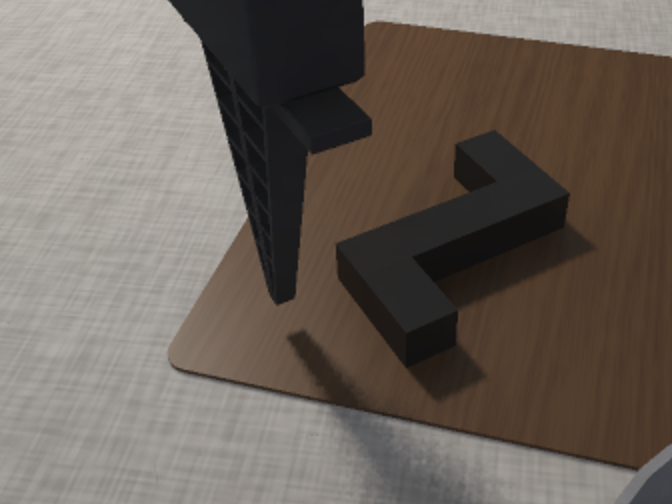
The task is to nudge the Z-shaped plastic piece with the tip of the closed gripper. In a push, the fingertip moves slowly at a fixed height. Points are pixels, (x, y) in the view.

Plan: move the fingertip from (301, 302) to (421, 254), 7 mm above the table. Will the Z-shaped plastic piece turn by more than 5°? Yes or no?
No
